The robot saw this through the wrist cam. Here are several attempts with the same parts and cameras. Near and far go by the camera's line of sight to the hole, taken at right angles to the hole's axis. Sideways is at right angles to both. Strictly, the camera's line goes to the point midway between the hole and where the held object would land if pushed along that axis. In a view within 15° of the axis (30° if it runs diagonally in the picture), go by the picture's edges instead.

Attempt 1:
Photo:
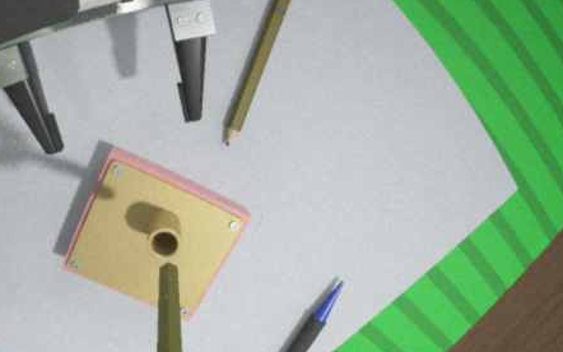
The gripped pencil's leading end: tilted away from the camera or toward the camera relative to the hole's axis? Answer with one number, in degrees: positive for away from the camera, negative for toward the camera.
1
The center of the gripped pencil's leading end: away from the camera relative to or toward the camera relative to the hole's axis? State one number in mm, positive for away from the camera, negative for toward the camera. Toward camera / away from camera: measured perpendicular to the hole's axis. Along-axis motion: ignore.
-6.3
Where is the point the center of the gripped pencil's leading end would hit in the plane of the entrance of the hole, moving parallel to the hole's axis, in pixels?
(168, 234)
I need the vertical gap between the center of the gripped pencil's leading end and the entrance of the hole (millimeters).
38.9 mm

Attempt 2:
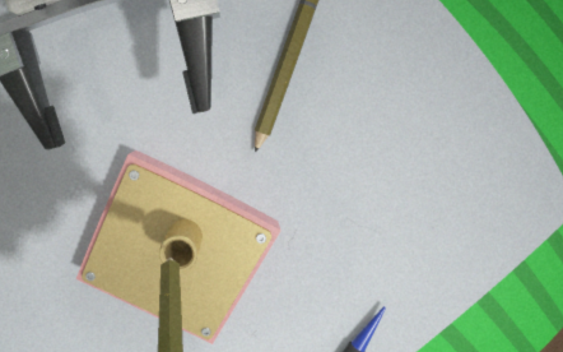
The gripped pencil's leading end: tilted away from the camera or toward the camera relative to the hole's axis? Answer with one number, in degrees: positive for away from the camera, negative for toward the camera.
-1
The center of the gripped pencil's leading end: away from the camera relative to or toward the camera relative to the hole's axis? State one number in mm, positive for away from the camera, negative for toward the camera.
-1.5
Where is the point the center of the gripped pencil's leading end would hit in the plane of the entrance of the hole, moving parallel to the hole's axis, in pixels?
(174, 249)
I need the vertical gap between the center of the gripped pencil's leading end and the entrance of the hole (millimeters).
14.1 mm

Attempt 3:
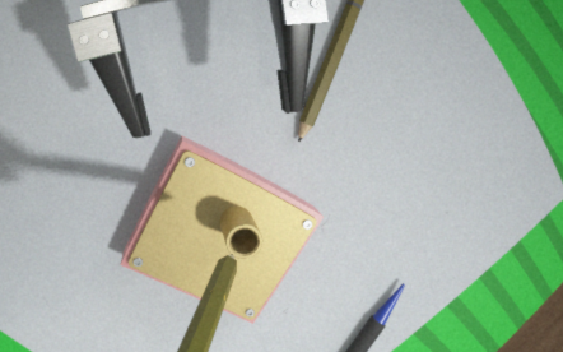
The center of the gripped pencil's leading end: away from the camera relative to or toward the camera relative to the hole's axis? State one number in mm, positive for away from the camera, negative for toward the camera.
-7.1
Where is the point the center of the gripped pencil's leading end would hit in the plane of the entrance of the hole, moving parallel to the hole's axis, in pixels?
(226, 235)
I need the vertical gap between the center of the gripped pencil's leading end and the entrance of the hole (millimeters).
26.7 mm

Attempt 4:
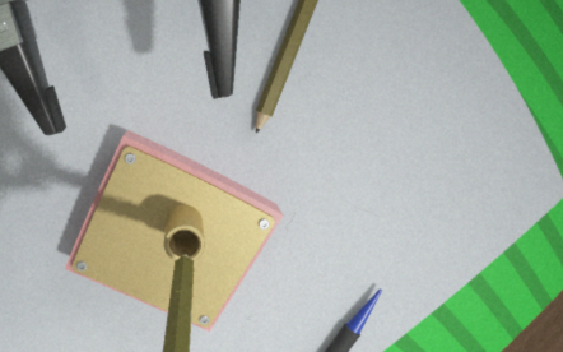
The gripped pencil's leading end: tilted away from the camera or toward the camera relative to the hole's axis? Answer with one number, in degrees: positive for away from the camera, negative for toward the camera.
0
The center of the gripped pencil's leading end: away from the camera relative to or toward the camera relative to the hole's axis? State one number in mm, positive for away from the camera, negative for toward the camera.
4.4
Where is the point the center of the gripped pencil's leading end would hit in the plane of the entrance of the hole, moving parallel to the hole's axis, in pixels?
(185, 253)
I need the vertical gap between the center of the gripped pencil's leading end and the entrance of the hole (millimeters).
2.2 mm
